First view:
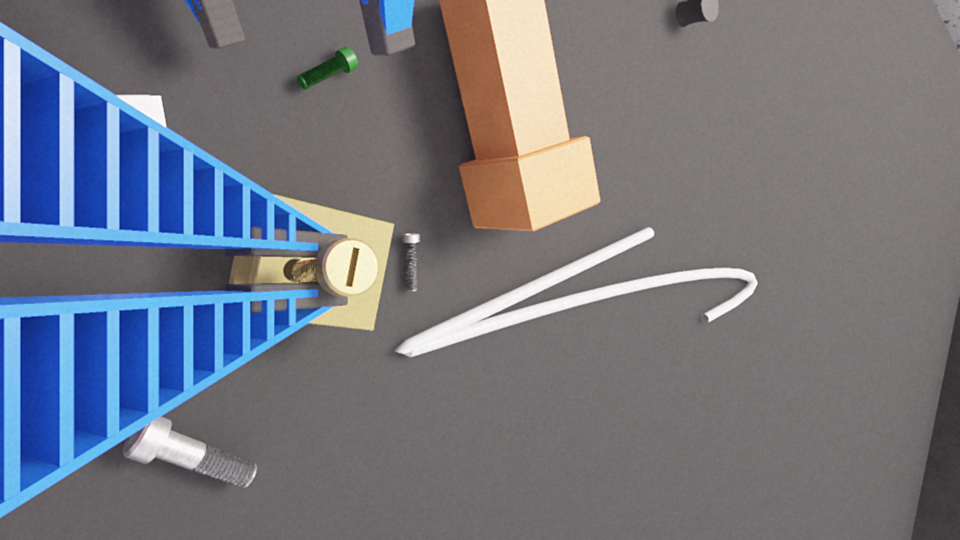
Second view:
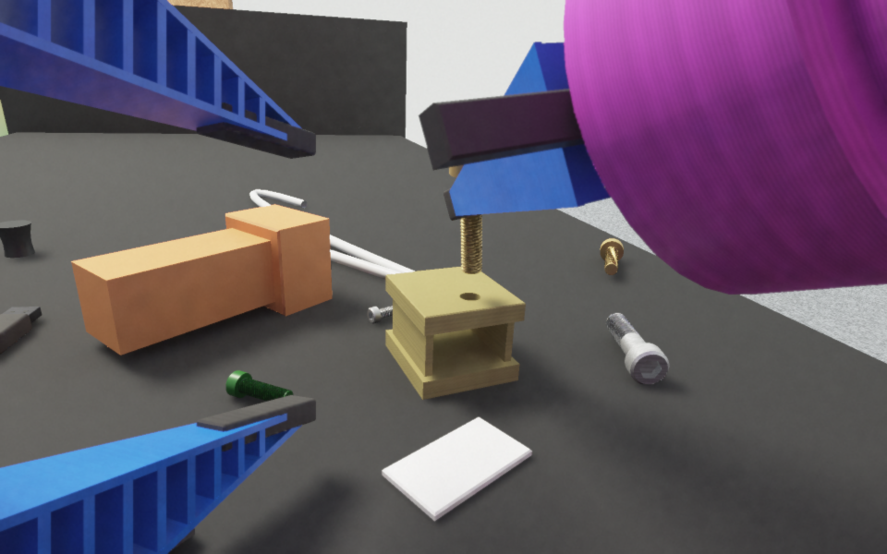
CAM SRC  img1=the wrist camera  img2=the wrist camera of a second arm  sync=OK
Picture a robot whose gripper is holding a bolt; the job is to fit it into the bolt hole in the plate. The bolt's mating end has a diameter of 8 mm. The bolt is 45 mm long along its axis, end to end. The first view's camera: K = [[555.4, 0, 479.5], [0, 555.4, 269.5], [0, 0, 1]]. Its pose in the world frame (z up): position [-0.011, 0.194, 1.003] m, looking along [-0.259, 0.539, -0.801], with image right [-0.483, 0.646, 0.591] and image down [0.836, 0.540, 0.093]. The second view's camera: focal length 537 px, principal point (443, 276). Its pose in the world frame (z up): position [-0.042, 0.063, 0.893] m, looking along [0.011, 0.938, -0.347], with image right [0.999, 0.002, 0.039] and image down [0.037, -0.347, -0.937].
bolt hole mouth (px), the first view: (295, 270)
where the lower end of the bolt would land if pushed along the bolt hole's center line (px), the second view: (470, 297)
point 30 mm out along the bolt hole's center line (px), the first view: (327, 279)
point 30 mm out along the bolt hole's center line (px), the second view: (474, 221)
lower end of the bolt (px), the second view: (471, 269)
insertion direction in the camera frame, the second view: [-0.04, 0.94, 0.35]
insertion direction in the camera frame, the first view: [-0.59, -0.09, 0.80]
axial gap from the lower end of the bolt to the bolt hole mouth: 11.3 mm
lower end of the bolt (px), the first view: (304, 271)
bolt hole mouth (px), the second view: (470, 296)
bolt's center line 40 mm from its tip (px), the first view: (345, 267)
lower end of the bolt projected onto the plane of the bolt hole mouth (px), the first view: (293, 268)
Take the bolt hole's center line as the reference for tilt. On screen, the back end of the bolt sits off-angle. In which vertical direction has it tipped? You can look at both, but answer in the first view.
Up
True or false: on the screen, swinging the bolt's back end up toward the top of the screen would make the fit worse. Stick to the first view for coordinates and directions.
True
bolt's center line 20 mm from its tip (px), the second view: (471, 220)
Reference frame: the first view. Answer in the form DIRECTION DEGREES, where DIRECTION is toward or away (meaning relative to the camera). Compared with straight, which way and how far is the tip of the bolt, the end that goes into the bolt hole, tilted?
away 5
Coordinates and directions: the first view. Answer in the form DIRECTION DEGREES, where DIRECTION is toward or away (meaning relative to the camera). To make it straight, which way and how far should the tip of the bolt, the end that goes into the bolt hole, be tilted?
toward 5
